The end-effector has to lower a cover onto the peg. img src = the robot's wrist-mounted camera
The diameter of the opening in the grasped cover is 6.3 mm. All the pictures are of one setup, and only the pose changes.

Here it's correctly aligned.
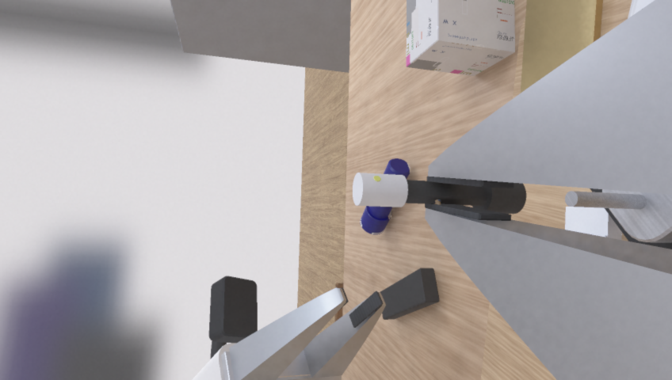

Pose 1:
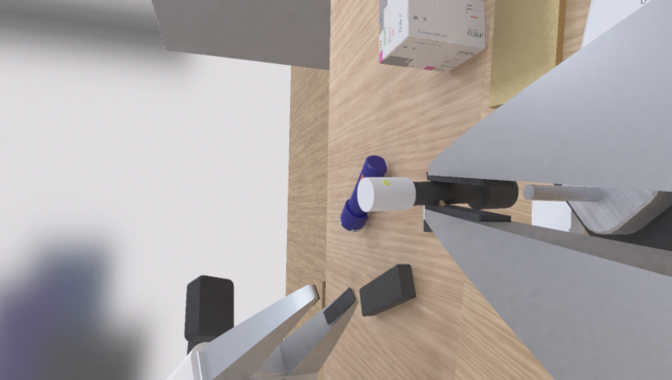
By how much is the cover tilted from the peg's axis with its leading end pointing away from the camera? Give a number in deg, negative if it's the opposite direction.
+8.3
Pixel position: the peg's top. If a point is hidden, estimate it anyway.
(528, 192)
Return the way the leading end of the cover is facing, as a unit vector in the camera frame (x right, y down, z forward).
[0.90, -0.02, 0.43]

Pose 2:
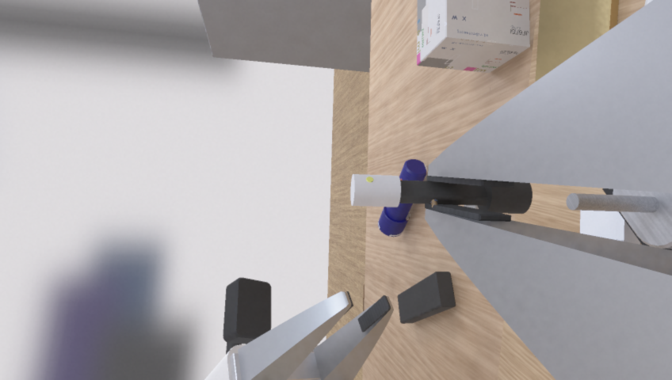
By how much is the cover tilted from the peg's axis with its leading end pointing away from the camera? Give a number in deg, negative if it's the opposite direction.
-6.3
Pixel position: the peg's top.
(572, 201)
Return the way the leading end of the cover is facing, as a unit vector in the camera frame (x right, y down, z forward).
[1.00, 0.03, 0.08]

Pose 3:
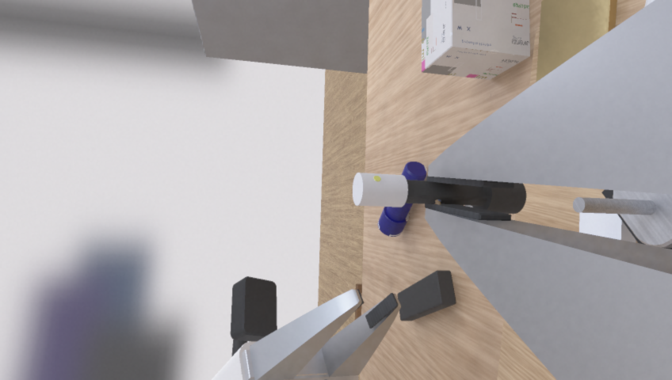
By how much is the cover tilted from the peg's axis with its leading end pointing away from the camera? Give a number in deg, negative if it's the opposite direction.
+2.8
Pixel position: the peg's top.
(578, 204)
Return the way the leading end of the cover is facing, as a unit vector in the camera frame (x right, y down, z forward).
[0.96, 0.04, 0.26]

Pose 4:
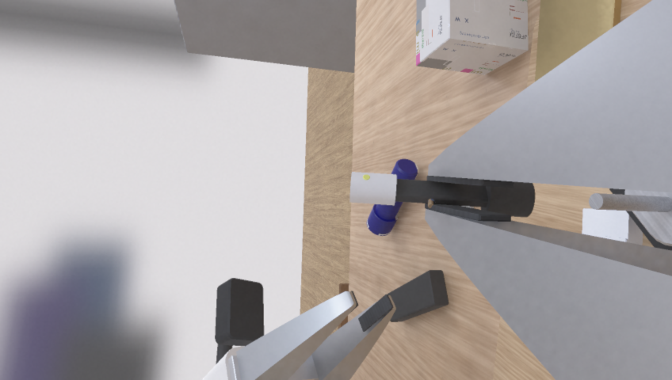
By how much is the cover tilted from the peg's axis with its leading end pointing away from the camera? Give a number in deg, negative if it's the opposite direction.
-19.3
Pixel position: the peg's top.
(595, 201)
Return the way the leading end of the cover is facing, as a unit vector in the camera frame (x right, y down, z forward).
[0.99, 0.07, -0.08]

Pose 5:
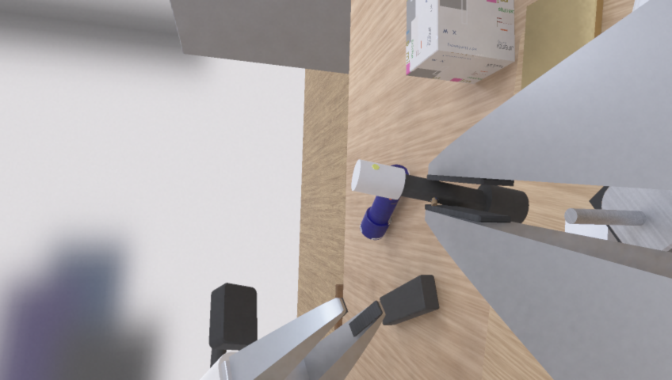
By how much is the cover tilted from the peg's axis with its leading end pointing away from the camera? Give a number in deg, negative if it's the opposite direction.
-5.7
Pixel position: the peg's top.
(570, 216)
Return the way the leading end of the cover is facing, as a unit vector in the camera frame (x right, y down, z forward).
[0.97, 0.19, 0.16]

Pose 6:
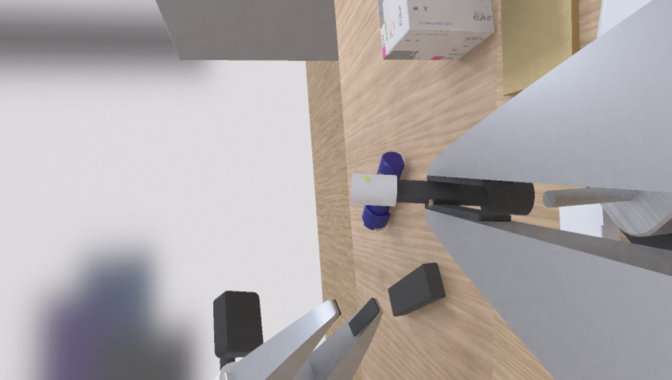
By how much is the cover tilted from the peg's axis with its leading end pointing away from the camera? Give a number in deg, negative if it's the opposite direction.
-15.2
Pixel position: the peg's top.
(548, 199)
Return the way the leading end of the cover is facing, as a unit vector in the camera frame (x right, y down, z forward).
[1.00, 0.05, -0.04]
